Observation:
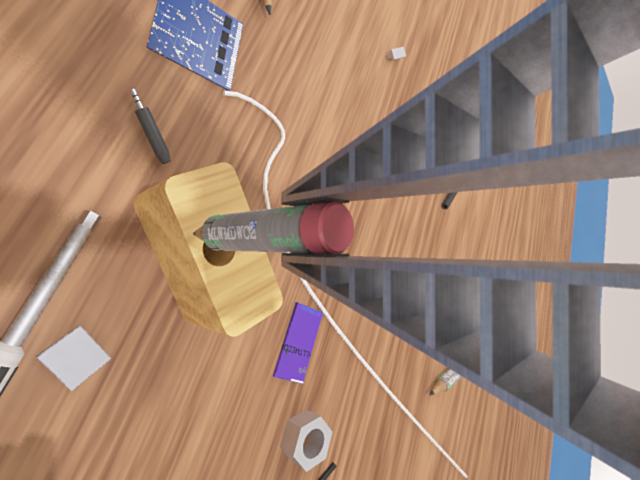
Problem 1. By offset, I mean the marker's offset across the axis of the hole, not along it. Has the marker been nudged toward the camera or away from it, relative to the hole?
Toward it
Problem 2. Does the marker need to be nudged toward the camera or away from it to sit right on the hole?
Away from it
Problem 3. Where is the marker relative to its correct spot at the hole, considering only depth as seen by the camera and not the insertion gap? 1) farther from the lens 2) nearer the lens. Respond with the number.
2
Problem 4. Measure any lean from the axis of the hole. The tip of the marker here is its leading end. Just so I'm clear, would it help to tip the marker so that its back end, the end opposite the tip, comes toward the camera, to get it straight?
Yes
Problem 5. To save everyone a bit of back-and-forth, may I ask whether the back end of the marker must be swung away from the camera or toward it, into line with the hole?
Toward
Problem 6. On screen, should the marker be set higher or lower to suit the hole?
lower
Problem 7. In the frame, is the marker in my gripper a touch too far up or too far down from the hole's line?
up
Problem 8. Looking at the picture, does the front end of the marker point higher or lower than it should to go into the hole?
higher
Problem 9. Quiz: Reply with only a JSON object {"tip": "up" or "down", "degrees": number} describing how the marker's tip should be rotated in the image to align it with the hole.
{"tip": "down", "degrees": 2.8}
